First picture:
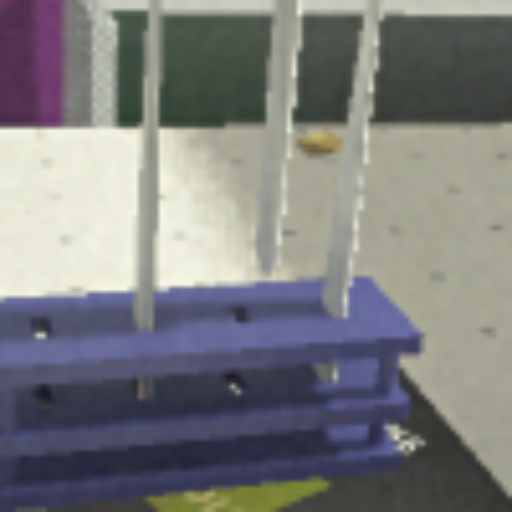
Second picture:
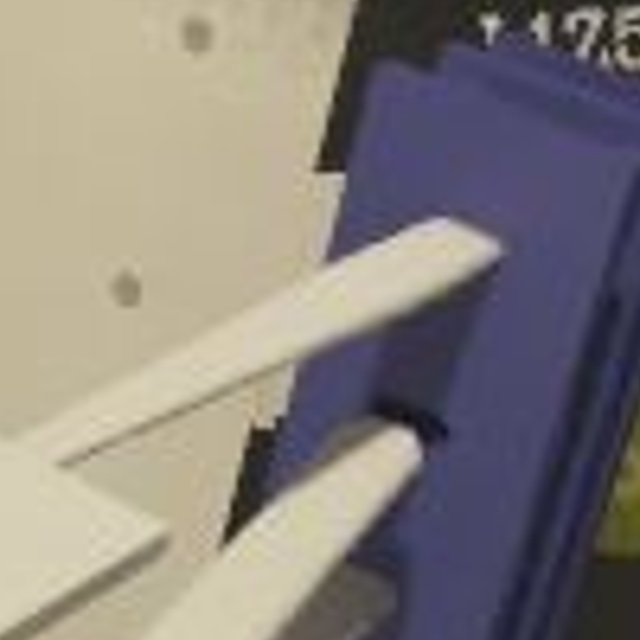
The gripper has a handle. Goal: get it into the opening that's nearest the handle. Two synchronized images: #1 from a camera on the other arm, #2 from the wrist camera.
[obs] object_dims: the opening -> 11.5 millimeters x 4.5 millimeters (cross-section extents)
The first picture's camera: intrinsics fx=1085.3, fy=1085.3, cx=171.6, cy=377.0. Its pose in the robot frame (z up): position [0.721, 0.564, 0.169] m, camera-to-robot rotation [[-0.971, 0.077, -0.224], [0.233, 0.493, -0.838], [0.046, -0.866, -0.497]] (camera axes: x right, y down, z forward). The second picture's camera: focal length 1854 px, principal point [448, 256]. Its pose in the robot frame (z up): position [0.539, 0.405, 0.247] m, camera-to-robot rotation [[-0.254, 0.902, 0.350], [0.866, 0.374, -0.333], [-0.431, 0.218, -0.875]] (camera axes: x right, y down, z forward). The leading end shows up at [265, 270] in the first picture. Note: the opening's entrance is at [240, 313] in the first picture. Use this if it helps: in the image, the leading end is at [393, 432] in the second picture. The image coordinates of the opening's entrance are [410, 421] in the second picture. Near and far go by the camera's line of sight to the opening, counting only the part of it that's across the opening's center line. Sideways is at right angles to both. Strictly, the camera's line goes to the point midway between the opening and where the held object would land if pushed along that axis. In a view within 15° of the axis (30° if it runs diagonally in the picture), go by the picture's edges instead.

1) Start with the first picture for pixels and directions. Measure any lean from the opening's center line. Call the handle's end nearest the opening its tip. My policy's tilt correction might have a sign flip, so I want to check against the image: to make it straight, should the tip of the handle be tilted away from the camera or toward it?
The tip should be tilted toward the camera.
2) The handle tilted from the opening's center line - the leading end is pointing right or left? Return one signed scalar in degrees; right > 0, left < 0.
1
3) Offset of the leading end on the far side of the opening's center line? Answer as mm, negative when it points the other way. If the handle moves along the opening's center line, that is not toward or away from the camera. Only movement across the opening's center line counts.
-1.5
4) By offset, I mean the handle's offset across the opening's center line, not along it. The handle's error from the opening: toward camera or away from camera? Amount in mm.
Toward camera, 1.5 mm.
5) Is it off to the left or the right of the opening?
right
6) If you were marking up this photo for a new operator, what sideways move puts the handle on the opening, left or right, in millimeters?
Left, 5.2 mm
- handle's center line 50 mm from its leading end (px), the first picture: [282, 73]
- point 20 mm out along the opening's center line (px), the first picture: [246, 240]
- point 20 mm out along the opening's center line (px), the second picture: [334, 471]
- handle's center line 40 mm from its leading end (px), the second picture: [250, 592]
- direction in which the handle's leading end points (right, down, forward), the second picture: [0.33, -0.32, 0.89]
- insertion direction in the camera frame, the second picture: [0.43, -0.22, 0.88]
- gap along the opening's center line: 13.1 mm
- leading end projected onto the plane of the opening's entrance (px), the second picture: [440, 401]
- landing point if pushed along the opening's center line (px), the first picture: [260, 318]
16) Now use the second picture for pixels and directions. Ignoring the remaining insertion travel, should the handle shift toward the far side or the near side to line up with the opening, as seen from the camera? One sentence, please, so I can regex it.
It should shift toward the far side.
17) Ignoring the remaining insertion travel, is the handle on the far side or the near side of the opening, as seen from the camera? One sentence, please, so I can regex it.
It is on the near side.
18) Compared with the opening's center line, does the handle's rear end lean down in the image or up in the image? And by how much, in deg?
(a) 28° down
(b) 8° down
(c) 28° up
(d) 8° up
b
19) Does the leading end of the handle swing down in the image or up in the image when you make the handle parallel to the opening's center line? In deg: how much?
down, 8°
